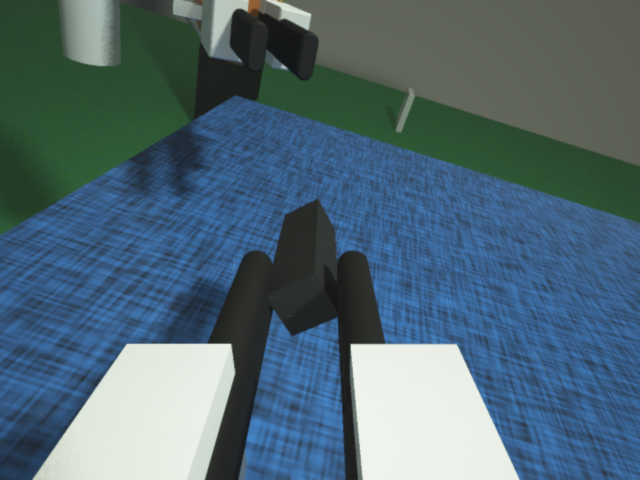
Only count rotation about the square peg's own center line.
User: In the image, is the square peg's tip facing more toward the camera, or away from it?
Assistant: Away
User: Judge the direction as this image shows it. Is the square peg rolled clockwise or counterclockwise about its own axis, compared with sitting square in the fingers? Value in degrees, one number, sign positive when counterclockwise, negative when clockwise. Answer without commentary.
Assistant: 27
